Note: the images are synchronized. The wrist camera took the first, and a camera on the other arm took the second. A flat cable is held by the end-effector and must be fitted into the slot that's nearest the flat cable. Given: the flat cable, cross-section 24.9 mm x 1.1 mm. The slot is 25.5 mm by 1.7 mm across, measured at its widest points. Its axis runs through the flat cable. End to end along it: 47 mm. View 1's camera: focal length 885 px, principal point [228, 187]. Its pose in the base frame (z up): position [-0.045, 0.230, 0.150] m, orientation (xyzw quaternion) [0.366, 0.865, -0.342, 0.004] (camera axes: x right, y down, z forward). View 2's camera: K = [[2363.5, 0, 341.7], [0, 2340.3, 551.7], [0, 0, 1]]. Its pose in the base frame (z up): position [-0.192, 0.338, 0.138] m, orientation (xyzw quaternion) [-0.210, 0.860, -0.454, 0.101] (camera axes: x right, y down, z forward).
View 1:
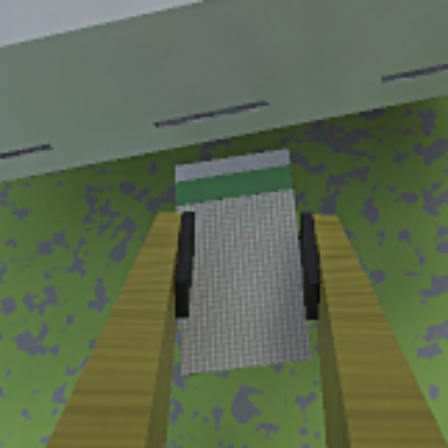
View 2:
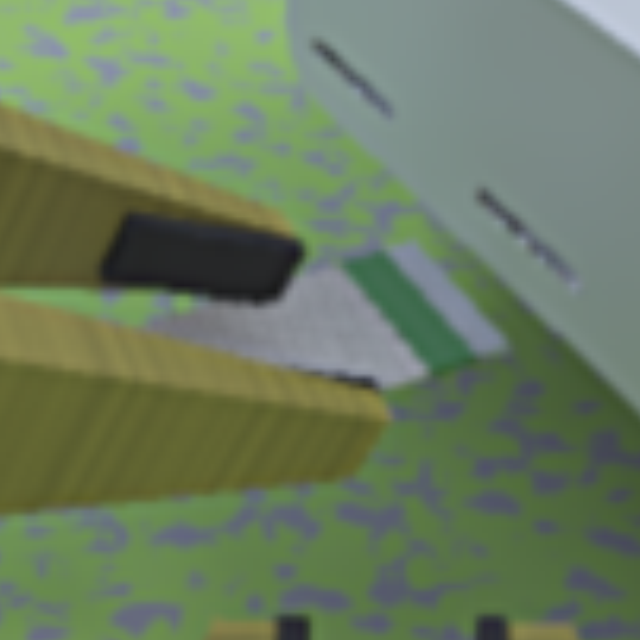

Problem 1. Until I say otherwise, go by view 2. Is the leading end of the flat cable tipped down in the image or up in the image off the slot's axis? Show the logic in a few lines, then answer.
Leading end at [460, 294]
20 mm back along its center line: [303, 343]
If it were straight, that would be at [302, 325]
The difference has a component of 18.1 px down in the image
At about 8.73 px/mm, that's 18.1 / 8.73 = 2.1 mm
Its rear end leans asin(2.1 / 20) = 6° that way, so its leading end points up in the image
Answer: Up
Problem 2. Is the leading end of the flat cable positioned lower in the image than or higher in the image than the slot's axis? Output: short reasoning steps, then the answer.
Leading end at [460, 294], slot at [526, 237]
Gap along the axis ≈ 10.2 mm
Pushed straight in, it lands at [538, 279]
Its miss has a component of 44.0 px down in the image
Scale that way ≈ 8.43 px/mm
Offset = 44.0 / 8.43 = 5.2 mm
Answer: Lower
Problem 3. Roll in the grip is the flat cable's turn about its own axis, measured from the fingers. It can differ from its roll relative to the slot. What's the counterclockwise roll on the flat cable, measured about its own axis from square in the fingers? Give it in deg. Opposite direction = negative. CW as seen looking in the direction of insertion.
11
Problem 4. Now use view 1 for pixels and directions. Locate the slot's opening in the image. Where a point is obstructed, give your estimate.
[210, 115]
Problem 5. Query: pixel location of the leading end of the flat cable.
[231, 158]
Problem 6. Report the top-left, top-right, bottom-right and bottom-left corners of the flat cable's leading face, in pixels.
[174, 166], [288, 148], [289, 151], [176, 168]
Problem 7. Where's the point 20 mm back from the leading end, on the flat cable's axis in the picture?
[237, 240]
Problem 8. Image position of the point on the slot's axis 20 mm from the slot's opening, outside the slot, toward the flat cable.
[211, 186]
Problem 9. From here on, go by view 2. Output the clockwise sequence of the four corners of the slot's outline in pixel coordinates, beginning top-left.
[478, 186], [578, 277], [577, 290], [477, 199]
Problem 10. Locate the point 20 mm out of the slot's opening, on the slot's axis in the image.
[372, 265]
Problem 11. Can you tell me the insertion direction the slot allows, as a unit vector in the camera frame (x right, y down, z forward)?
[0.92, -0.21, 0.34]
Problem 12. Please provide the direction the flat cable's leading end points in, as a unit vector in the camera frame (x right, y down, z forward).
[0.91, -0.31, 0.27]
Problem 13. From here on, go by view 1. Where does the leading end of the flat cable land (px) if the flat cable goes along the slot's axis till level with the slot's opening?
[230, 123]
